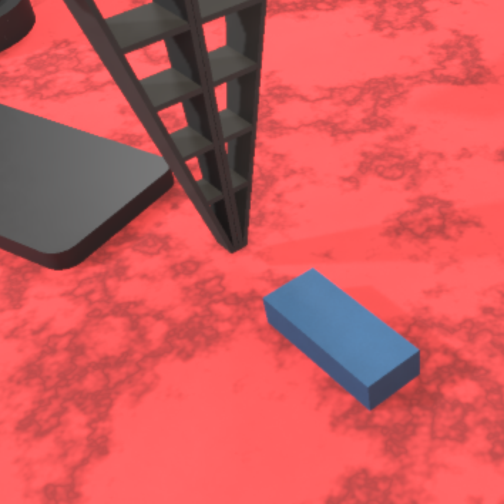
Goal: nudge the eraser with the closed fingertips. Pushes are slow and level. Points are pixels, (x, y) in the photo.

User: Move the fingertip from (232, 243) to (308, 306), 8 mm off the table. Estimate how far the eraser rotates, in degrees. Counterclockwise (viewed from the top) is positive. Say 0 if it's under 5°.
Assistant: 0
